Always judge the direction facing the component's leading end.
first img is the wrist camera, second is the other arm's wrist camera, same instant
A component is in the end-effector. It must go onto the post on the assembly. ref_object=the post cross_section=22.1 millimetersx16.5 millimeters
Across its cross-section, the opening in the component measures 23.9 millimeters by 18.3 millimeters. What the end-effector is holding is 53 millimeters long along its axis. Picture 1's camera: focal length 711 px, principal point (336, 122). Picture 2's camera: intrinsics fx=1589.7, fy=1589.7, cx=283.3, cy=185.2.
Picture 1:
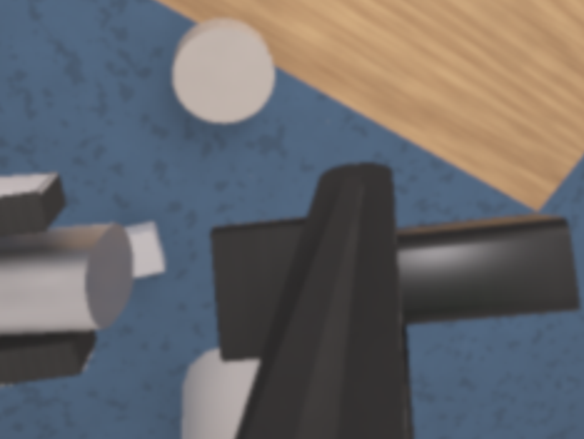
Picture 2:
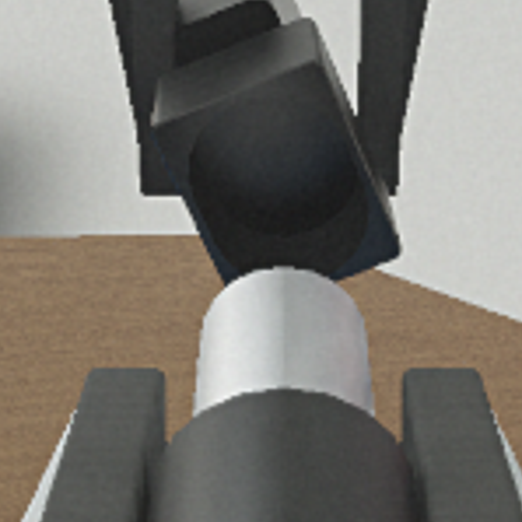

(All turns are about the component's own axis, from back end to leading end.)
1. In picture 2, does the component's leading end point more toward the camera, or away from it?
Toward
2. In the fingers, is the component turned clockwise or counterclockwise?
Counterclockwise
